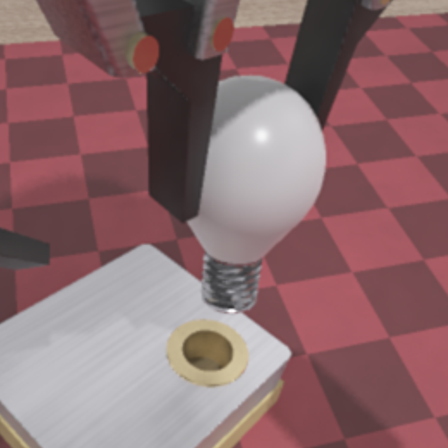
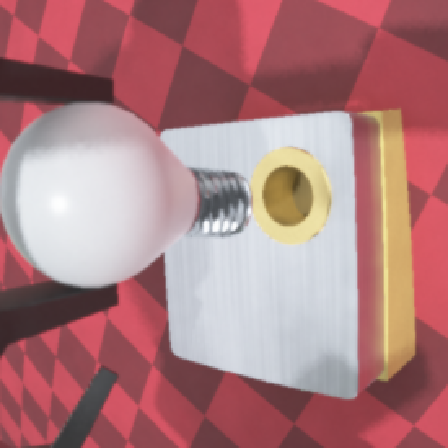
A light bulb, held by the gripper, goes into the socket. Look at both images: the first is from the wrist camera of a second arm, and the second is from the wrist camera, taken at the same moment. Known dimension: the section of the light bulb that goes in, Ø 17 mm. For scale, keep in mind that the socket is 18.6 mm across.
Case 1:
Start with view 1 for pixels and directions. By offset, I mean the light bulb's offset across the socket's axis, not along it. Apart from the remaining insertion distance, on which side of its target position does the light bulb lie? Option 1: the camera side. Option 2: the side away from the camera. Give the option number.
1

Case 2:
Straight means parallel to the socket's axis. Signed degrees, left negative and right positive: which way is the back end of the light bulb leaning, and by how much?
-5°

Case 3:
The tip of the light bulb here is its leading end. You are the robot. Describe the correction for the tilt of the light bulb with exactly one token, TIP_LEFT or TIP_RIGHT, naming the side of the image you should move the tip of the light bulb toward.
TIP_LEFT

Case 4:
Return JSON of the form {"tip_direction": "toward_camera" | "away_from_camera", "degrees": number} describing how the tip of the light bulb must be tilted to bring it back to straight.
{"tip_direction": "away_from_camera", "degrees": 11}

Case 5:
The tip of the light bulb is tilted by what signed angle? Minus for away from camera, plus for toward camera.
+11°
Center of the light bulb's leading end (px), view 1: (228, 298)
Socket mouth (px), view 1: (208, 350)
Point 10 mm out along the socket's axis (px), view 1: (211, 332)
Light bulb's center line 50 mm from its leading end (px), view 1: (251, 118)
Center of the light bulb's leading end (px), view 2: (232, 204)
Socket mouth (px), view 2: (287, 196)
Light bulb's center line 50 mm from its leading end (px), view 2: (40, 190)
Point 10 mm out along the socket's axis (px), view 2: (267, 198)
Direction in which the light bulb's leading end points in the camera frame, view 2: [0.71, 0.13, 0.69]
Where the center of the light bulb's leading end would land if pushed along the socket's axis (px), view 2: (295, 196)
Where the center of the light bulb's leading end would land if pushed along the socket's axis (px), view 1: (214, 355)

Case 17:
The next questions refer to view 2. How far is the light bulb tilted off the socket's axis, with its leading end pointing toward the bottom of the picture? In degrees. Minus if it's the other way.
8

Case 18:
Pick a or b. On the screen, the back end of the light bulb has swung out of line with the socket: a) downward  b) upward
b

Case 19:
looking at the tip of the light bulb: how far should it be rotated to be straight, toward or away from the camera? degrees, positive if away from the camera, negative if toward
+10°
